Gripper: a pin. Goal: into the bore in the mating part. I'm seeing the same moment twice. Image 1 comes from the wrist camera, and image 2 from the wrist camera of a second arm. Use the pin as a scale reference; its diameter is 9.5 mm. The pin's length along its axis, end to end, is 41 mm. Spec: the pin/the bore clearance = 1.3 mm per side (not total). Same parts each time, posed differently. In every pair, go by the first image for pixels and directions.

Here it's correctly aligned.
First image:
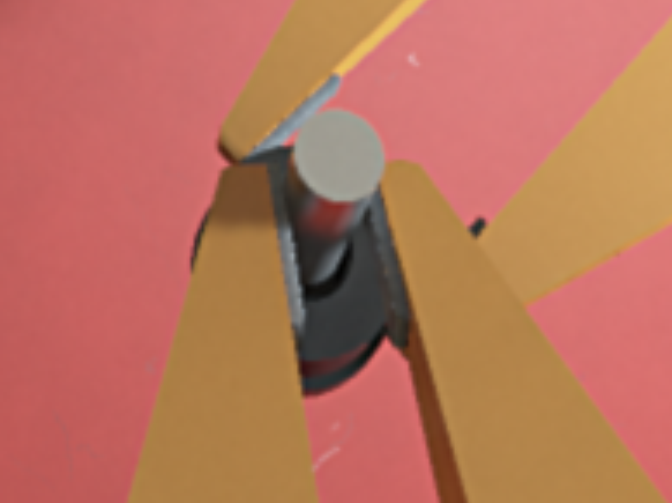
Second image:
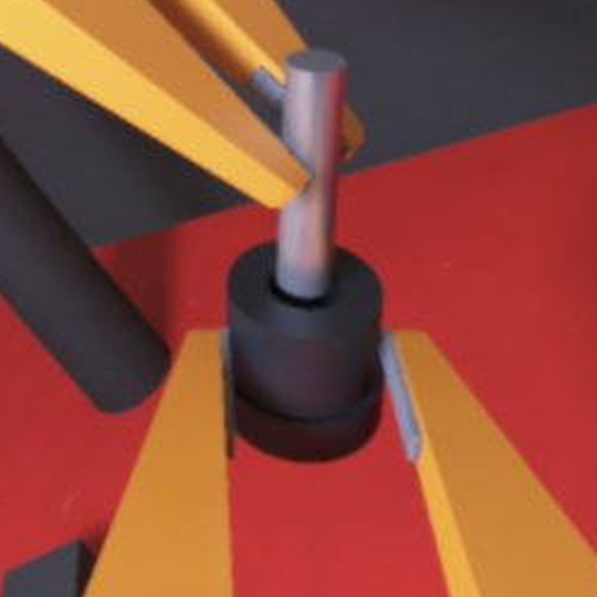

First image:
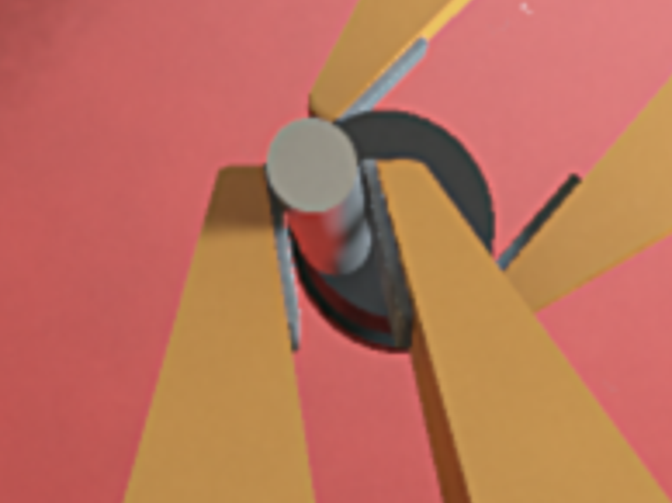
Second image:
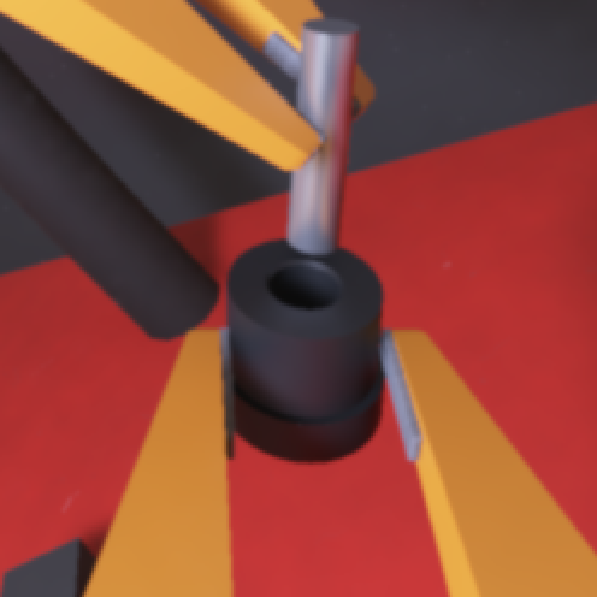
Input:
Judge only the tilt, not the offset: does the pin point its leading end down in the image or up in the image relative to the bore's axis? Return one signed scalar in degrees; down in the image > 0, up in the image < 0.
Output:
-1
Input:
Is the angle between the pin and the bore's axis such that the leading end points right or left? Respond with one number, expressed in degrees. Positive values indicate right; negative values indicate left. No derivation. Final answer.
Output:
3
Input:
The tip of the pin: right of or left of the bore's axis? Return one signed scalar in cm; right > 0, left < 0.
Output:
-0.85
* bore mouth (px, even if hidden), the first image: x=393, y=208
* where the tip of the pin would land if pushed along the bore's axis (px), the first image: x=334, y=240
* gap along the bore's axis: 0.28 cm
